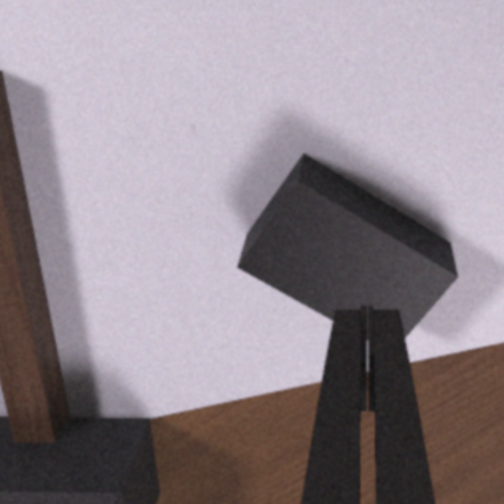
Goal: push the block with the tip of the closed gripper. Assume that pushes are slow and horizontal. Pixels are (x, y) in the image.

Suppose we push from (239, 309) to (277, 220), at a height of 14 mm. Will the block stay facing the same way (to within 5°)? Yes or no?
No
